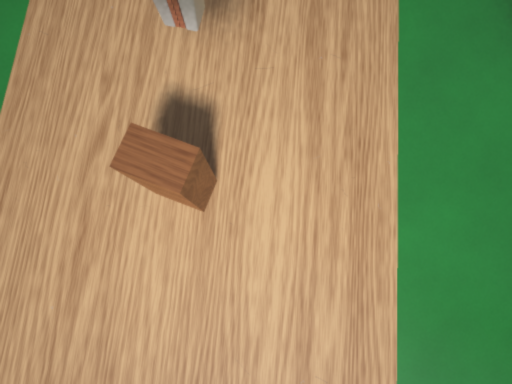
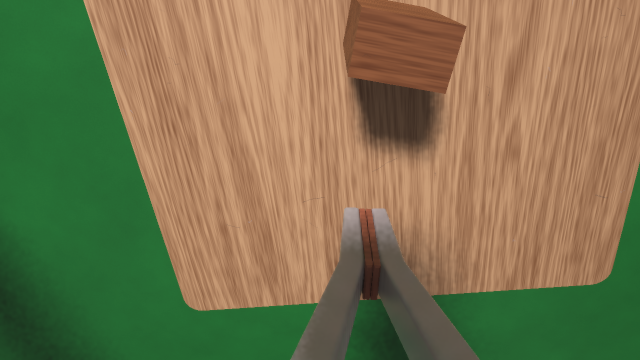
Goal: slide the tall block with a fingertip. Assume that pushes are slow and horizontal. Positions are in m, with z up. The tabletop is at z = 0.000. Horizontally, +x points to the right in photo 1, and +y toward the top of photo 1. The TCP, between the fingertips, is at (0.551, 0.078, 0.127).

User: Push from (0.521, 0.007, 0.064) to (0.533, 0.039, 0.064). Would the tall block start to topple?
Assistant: Yes.
